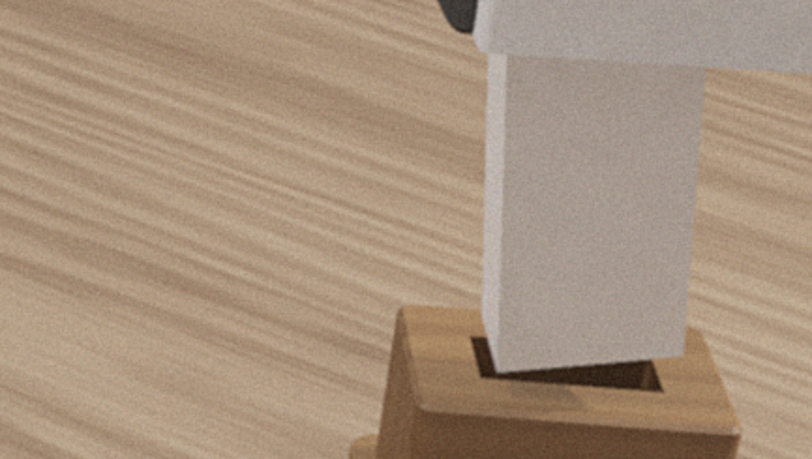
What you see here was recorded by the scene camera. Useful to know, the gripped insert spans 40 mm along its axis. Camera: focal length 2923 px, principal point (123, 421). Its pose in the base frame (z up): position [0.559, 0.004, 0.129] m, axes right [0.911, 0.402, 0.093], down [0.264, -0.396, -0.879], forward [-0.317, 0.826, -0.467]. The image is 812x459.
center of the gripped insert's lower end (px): (581, 335)
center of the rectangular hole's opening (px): (565, 363)
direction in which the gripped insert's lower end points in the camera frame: [0.06, 0.77, 0.63]
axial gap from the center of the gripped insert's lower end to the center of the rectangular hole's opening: 3.8 mm
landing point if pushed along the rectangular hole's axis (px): (572, 382)
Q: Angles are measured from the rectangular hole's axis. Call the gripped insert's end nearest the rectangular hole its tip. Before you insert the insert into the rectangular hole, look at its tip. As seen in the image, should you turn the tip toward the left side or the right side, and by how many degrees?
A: The left side, 6 degrees
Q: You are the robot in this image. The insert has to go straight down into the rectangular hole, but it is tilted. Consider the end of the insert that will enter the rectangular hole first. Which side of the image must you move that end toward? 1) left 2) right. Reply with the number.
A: 1
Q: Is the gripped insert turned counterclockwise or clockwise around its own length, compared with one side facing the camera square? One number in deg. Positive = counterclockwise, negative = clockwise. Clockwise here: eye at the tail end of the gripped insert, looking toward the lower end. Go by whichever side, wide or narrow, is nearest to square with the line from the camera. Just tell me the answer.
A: 13
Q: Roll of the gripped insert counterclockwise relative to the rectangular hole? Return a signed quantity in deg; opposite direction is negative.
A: 4
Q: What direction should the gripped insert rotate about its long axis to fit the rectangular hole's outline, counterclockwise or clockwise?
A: clockwise
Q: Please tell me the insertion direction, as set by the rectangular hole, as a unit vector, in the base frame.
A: [0.00, 0.00, -1.00]
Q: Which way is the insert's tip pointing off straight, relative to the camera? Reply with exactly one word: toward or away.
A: away
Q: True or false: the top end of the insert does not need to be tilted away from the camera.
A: False
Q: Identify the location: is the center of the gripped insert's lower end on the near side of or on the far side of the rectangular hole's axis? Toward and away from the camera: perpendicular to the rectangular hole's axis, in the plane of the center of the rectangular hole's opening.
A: near side
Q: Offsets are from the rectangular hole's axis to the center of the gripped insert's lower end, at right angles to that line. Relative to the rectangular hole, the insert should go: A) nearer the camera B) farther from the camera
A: B
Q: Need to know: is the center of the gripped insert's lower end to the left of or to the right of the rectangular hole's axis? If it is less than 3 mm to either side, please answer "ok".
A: ok
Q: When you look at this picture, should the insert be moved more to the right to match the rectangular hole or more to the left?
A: left
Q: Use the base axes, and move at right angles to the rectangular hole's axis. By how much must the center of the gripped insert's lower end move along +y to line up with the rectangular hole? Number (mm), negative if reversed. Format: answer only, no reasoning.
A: 2.7
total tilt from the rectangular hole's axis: 14°
